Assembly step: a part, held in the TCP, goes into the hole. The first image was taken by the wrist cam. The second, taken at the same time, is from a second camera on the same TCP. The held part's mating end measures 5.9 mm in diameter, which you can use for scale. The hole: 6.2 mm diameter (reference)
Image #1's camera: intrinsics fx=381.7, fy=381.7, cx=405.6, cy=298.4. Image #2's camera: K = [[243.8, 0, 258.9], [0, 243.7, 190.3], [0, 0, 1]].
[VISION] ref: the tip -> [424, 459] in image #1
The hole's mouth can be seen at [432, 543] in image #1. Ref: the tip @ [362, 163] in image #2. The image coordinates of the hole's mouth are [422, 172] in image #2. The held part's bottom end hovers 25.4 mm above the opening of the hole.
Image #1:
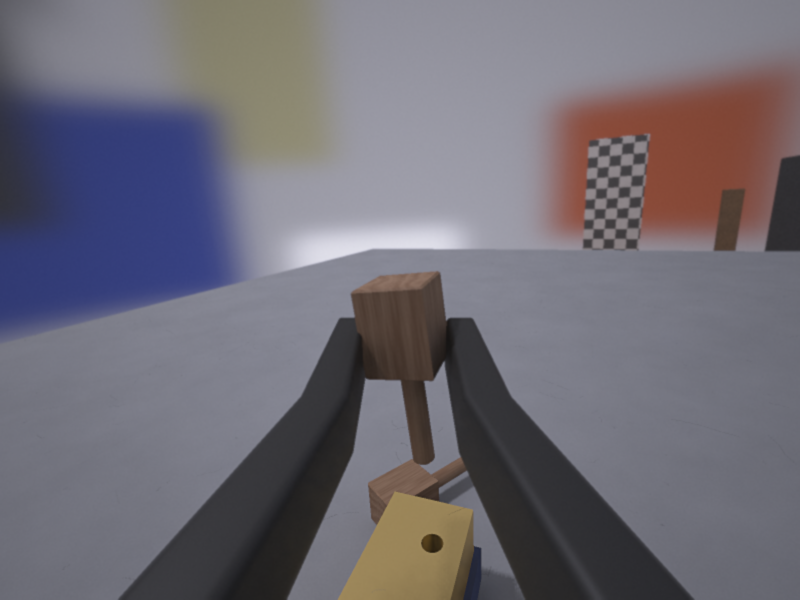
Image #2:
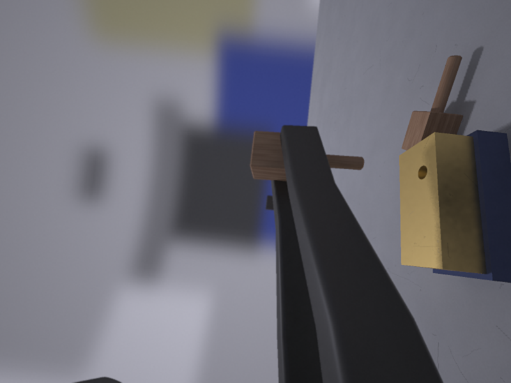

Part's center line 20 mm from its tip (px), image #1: [414, 391]
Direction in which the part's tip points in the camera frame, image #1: [0.14, 0.96, 0.24]
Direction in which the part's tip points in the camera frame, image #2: [0.99, 0.08, -0.09]
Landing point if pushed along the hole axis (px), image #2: [419, 170]
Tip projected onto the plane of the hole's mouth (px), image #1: [428, 536]
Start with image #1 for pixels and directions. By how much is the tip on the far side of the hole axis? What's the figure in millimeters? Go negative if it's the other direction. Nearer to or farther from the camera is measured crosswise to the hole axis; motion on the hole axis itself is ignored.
2.1
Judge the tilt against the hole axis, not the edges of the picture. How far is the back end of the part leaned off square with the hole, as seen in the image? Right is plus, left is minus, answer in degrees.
-5°
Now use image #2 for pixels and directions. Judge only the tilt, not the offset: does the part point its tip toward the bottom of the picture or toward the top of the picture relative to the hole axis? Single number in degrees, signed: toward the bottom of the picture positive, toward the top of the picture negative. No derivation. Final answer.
-3
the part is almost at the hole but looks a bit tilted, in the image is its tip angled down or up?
its tip is angled up.
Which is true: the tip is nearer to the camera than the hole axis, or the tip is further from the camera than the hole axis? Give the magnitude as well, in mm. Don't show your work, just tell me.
2.2 mm further
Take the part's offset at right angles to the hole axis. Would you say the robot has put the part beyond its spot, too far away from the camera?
Yes
